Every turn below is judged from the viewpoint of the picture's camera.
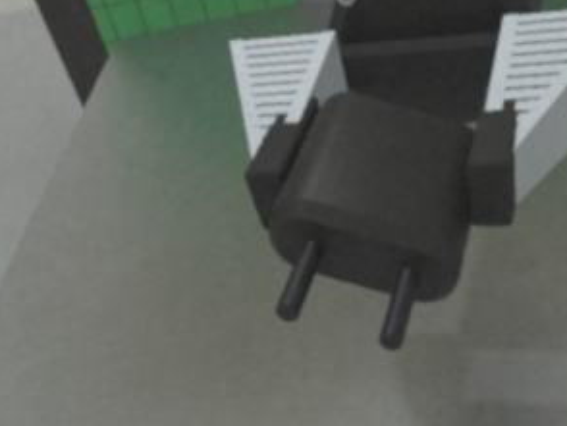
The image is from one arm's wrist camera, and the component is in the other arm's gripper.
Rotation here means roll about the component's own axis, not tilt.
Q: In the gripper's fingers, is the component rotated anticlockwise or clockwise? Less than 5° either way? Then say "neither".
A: clockwise
